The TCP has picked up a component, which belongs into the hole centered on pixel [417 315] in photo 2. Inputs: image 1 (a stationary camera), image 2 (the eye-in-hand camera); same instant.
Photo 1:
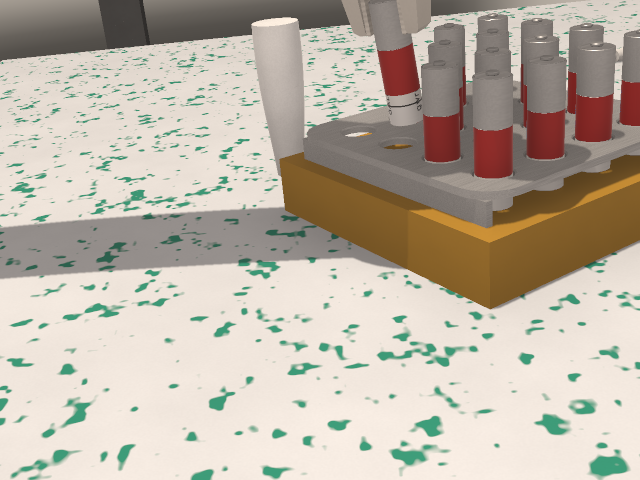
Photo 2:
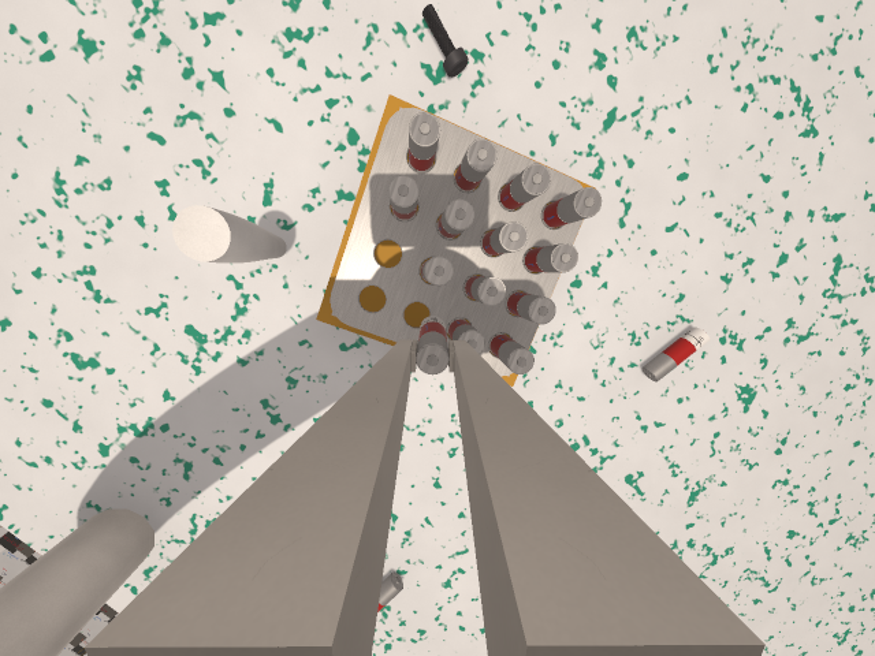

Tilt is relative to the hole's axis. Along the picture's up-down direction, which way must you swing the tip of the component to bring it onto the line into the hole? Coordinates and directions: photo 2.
Downward
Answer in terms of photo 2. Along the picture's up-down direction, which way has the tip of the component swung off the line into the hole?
Upward
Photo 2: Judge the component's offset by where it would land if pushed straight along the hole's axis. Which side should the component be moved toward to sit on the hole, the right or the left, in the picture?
left
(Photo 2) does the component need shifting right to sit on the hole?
no
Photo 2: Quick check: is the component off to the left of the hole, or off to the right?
It's off to the right.
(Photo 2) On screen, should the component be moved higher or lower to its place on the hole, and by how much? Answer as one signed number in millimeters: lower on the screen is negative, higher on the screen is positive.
+5.6 mm
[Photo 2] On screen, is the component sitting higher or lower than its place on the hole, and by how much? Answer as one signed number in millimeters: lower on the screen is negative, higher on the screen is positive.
-5.6 mm
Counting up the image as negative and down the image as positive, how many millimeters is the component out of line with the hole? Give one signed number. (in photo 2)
+5.6 mm
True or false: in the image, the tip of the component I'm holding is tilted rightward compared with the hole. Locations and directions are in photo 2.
True
